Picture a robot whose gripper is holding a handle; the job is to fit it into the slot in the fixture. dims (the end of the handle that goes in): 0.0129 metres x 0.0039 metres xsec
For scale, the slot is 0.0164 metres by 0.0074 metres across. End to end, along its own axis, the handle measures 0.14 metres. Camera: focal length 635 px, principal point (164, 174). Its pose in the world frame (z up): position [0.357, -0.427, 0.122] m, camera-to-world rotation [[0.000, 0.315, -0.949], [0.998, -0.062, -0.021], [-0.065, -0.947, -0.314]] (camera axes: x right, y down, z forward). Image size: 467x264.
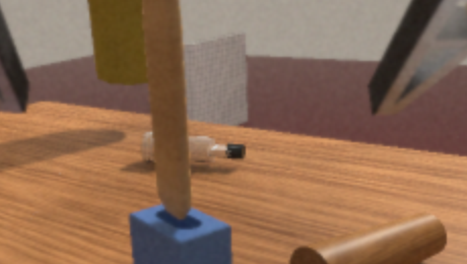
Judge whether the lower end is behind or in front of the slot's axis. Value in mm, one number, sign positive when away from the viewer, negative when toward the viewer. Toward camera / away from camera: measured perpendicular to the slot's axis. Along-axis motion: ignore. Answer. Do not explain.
-1.5
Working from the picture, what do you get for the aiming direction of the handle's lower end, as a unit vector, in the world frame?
[-0.14, 0.00, -0.99]
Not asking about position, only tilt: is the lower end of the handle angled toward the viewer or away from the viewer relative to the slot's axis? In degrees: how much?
away, 8°
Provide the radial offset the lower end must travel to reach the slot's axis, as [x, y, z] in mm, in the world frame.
[-1.5, 0.5, 0.0]
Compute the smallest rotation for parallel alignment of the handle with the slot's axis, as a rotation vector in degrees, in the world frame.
[0, -8, 0]
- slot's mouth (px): (177, 218)
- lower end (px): (175, 212)
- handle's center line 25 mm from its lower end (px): (169, 124)
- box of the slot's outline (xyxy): [155, 209, 201, 229]
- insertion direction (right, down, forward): [0.07, 0.95, 0.31]
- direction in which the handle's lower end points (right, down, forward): [0.07, 0.89, 0.45]
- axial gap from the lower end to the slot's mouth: 2.3 mm
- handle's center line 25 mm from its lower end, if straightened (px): (169, 119)
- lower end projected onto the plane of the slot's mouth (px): (176, 221)
